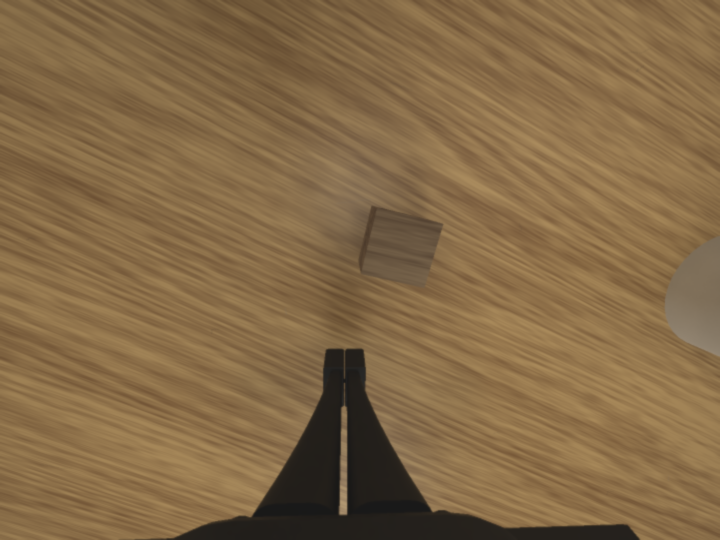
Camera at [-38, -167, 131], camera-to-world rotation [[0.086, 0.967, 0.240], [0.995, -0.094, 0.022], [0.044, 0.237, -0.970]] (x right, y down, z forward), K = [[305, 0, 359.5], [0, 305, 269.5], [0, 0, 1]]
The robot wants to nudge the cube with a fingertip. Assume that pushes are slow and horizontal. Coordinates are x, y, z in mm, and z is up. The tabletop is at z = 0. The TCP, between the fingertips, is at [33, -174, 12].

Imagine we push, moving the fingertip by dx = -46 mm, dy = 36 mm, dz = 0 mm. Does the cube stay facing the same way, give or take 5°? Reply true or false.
false

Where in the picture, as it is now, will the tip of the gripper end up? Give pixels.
[421, 255]

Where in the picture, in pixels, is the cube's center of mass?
[396, 244]
